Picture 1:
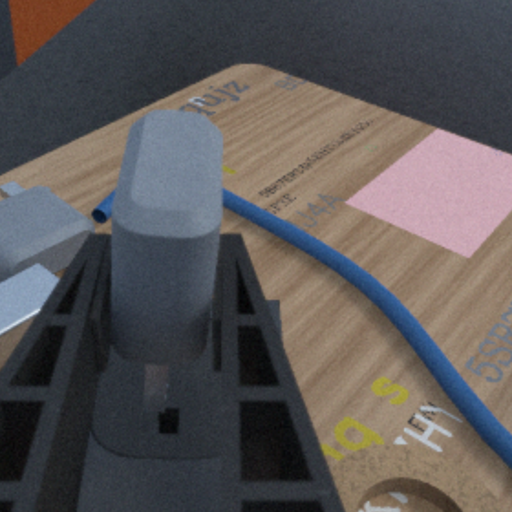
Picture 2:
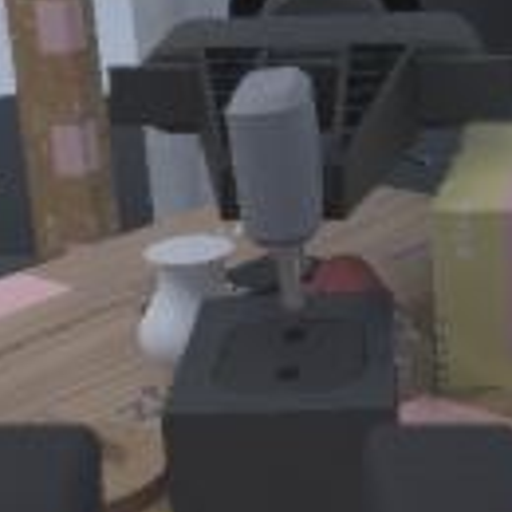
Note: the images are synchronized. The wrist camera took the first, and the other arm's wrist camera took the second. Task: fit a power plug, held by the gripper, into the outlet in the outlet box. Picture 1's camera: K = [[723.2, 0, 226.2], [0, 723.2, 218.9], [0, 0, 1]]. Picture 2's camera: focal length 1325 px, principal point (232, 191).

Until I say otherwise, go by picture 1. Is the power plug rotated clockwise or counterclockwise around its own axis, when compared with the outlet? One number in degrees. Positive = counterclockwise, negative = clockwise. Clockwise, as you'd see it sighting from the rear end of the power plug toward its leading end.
0

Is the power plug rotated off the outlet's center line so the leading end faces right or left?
left

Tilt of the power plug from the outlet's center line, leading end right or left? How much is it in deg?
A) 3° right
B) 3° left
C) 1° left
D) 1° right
B

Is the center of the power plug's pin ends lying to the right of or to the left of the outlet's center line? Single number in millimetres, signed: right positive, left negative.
-2.4

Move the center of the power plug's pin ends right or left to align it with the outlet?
right

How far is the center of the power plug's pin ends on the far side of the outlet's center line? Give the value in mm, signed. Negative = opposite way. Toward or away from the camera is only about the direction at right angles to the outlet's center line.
-5.8

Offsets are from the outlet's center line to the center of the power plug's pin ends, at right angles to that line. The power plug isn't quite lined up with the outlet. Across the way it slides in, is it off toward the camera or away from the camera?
toward
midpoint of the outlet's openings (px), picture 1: (171, 380)
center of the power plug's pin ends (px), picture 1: (159, 357)
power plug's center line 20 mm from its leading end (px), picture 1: (164, 284)
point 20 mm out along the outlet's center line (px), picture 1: (171, 314)
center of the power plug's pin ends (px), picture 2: (297, 288)
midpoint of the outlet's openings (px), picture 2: (291, 353)
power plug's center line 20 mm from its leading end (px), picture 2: (285, 205)
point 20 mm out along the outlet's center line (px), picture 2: (284, 270)
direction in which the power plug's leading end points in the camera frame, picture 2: [0.15, 0.96, 0.26]
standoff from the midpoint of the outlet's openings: 13.4 mm
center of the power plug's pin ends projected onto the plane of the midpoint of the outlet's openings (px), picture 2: (301, 343)
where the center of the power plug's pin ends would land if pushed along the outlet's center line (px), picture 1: (160, 401)
